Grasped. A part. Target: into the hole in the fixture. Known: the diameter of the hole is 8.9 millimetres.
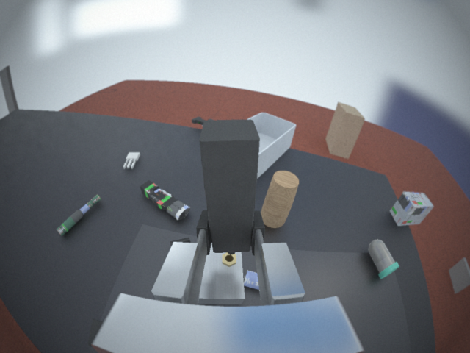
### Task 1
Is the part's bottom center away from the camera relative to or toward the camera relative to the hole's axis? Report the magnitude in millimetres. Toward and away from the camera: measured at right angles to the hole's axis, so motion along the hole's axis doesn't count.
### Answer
toward, 7 mm
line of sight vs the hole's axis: 27°
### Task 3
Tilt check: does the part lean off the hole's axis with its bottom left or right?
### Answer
right
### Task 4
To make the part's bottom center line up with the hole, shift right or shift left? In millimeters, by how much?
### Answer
left, 1 mm
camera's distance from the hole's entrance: 21.7 cm
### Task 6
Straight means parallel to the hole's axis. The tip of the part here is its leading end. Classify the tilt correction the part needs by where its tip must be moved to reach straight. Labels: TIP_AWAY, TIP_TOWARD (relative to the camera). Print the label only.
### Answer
TIP_AWAY
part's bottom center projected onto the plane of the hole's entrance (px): (229, 263)
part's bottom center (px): (231, 251)
